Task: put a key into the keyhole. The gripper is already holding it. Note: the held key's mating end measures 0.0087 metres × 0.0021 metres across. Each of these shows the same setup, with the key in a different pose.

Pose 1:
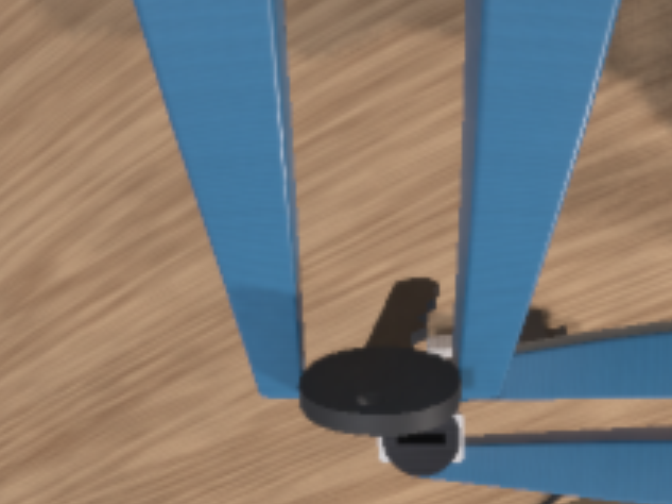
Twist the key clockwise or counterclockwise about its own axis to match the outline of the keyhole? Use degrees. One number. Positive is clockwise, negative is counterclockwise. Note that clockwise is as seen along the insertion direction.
0
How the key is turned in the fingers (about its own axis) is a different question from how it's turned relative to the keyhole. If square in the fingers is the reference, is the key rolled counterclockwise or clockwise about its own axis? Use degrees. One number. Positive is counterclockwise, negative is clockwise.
2
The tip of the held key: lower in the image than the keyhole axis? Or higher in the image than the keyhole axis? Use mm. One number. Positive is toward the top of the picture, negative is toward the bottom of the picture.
28.6

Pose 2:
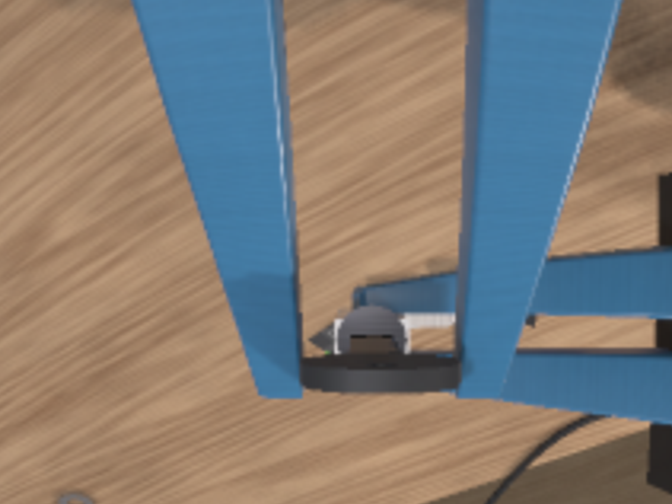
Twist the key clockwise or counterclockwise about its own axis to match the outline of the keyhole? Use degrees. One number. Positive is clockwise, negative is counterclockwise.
0
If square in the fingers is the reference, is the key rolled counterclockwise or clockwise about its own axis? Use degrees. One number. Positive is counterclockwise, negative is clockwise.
0
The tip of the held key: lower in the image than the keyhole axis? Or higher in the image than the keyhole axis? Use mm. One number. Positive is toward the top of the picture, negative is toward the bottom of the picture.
1.5
